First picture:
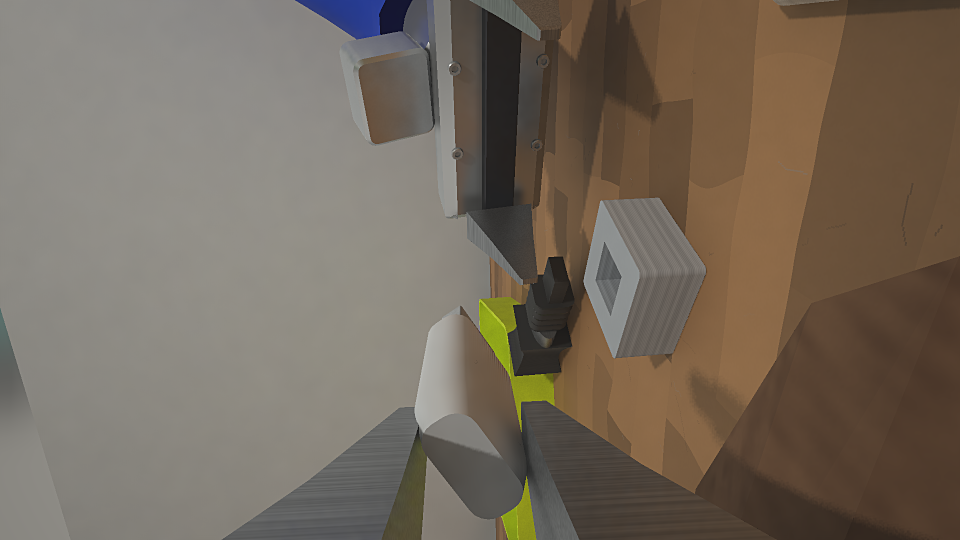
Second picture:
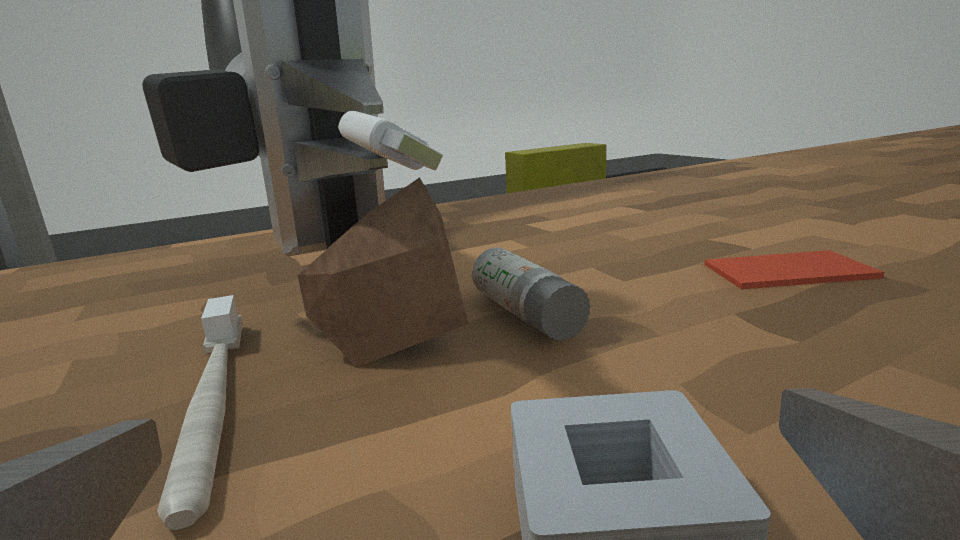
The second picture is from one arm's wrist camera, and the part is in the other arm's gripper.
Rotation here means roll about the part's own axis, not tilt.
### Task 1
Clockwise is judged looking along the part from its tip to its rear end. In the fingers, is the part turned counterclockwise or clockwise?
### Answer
clockwise
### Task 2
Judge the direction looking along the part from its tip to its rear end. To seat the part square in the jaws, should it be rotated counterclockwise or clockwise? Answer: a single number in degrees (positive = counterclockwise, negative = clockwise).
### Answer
31.9
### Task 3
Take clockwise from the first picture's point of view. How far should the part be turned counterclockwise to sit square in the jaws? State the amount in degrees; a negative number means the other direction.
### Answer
-31.9
